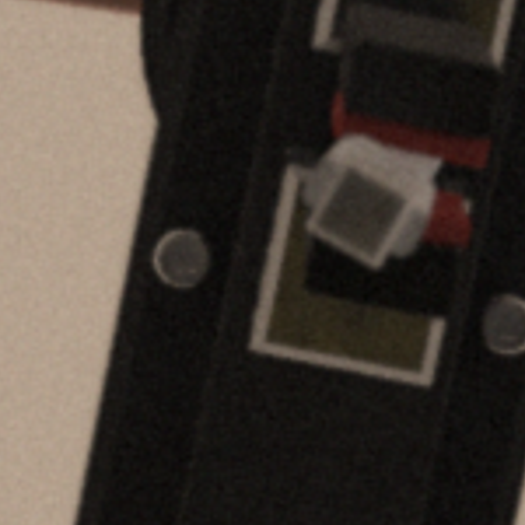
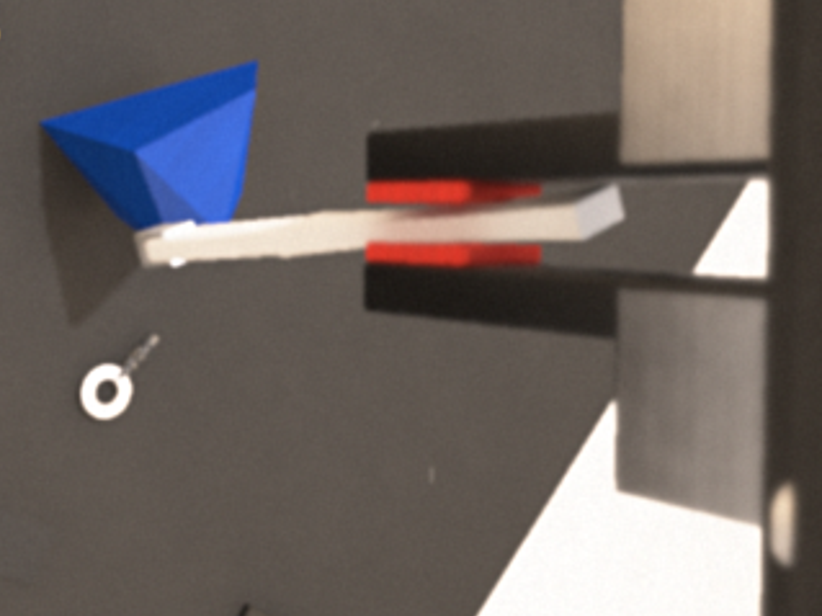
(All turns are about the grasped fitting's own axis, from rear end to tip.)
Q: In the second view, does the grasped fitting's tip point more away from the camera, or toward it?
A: Away
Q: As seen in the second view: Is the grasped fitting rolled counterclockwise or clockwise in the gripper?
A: Counterclockwise
